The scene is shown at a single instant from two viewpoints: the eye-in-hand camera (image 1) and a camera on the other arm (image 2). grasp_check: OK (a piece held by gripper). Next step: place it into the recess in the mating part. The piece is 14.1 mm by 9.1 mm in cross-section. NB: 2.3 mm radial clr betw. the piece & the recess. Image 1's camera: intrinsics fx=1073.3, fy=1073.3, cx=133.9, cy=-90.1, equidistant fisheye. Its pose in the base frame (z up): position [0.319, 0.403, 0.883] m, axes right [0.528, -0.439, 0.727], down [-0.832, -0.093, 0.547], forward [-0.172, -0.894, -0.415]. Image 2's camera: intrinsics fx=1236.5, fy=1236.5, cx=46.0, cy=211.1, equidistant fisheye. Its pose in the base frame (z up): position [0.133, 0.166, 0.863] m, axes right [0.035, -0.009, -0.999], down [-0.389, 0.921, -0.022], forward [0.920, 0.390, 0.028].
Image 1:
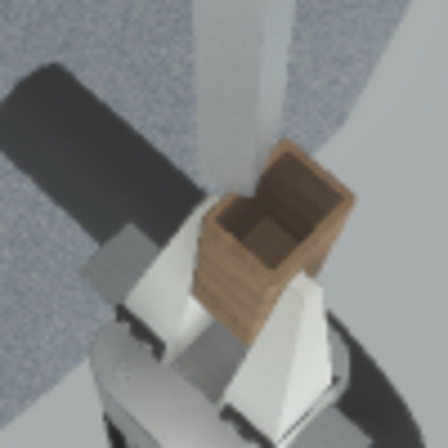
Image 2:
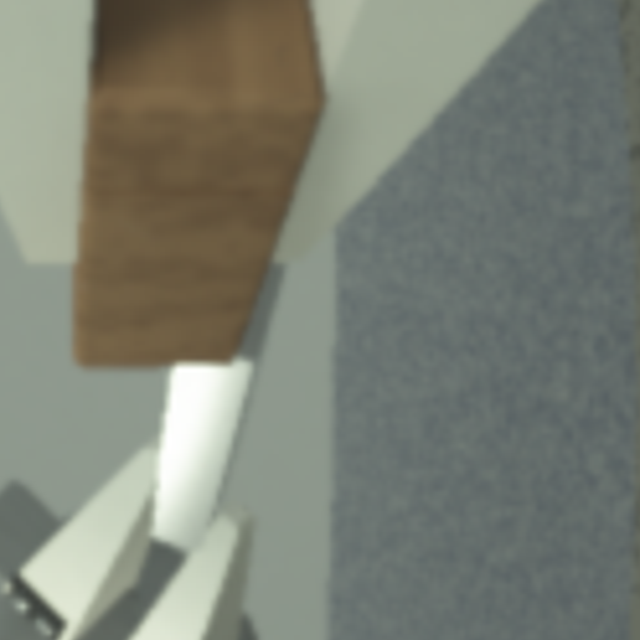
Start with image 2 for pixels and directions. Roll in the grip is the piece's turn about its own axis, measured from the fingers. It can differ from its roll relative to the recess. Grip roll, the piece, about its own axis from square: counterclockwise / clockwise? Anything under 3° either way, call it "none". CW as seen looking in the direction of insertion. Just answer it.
clockwise
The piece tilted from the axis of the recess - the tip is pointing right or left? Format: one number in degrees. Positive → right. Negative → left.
-3
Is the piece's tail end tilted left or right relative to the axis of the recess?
right
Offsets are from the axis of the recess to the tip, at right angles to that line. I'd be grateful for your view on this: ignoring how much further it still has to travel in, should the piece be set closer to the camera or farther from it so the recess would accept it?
closer
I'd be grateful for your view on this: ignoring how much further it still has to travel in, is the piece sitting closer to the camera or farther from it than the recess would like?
farther
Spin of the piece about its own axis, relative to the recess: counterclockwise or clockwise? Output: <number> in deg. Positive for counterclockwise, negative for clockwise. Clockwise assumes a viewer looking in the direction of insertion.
22
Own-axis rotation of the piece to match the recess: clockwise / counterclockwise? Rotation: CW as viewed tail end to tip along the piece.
clockwise
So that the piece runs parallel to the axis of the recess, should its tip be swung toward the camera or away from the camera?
toward
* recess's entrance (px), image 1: (280, 209)
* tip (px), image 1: (240, 153)
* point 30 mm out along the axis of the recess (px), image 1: (302, 142)
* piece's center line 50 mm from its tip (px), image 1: (247, 6)
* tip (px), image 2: (234, 300)
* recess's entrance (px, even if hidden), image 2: (151, 275)
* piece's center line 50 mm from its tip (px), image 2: (203, 448)
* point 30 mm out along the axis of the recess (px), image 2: (134, 373)
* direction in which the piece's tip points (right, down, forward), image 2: [-0.04, -0.52, -0.85]
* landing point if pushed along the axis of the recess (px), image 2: (243, 272)
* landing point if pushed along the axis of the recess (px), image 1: (237, 169)
